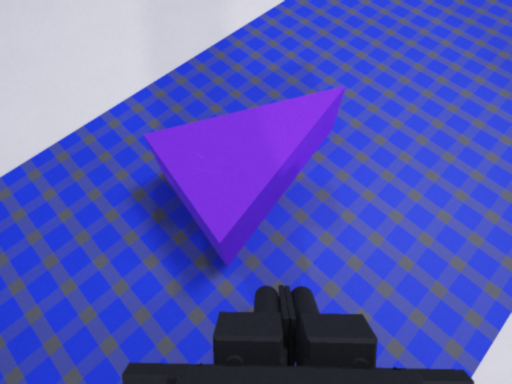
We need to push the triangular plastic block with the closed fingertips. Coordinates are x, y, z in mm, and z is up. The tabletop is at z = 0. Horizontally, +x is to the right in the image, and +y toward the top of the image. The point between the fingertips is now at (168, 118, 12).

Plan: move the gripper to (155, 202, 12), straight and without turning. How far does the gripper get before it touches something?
About 30 mm

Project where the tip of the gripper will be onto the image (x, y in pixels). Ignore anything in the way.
(254, 150)
